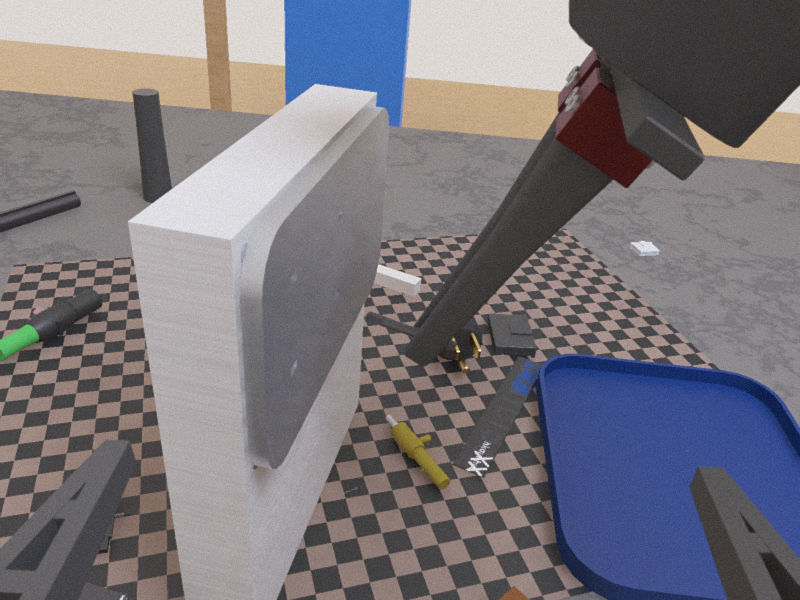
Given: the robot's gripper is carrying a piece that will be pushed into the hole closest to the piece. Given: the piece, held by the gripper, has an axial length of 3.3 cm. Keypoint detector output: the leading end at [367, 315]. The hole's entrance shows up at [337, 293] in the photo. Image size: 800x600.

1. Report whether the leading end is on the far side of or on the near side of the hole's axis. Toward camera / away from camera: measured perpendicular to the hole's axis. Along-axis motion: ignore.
Near side
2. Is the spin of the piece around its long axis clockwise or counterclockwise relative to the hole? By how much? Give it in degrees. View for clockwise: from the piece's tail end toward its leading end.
Hard to tell from this view: somewhere between 33° clockwise and 3° counterclockwise. I'd look again from closer, or from another side.
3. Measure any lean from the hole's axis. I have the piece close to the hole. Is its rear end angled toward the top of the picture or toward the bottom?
Bottom
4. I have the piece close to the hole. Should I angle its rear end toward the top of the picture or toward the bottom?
Top
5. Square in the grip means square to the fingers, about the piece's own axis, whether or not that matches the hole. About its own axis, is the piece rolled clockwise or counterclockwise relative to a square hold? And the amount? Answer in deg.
Hard to tell from this view: somewhere between 29° clockwise and 7° counterclockwise. A closer look or another angle would help.
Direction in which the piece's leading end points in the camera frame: [-0.93, -0.33, 0.14]
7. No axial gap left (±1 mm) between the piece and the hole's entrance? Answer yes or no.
No
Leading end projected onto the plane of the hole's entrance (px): [331, 308]
